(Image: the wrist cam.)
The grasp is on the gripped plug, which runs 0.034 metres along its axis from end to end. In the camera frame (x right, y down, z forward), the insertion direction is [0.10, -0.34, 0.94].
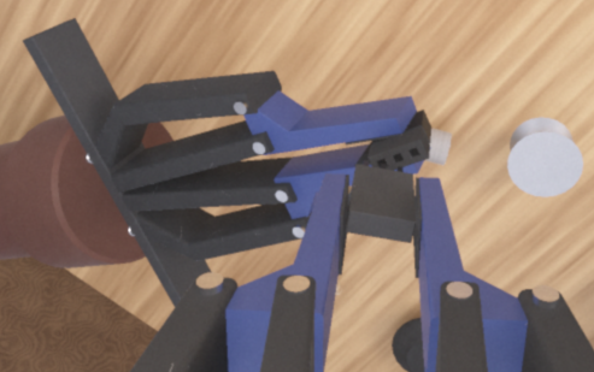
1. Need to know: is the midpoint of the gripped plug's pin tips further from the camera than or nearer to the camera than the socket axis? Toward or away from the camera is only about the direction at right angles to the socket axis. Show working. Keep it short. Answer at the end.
Leading end at (383, 166), socket at (398, 158)
Gap along the axis ≈ 1.3 mm
Pushed straight in, it lands at (383, 163)
Its miss has a component of 8.2 px further from the camera
Scale that way ≈ 3.02 px/mm
Offset = 8.2 / 3.02 = 2.7 mm
Answer: further
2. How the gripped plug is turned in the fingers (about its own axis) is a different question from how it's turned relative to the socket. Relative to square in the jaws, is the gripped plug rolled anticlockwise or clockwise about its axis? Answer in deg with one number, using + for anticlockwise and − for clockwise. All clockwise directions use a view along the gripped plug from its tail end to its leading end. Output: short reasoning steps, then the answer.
Across its leading end, its midline runs from (363, 162) to (402, 169)
Square in the fingers, that would run from (363, 165) to (403, 166)
So it's rolled about 8° clockwise
Answer: -8
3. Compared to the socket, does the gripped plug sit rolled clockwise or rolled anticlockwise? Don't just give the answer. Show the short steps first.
Across its leading end, its midline runs from (363, 162) to (402, 169)
Matched to the socket, that would run from (364, 173) to (401, 158)
So it's rolled about 34° clockwise
Answer: clockwise
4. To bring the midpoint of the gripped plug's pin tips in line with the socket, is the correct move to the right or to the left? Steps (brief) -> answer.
Leading end at (383, 166), socket at (398, 158)
Gap along the axis ≈ 1.3 mm
Pushed straight in, it lands at (383, 163)
Its miss has a component of 13.1 px to the left
Scale that way ≈ 3.4 px/mm
Offset = 13.1 / 3.4 = 3.9 mm
Answer: right
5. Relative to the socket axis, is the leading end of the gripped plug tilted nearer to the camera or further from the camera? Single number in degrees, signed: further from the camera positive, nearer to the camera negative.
3
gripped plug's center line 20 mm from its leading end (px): (381, 199)
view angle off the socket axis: 28°
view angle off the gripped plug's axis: 26°
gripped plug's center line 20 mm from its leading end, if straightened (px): (374, 202)
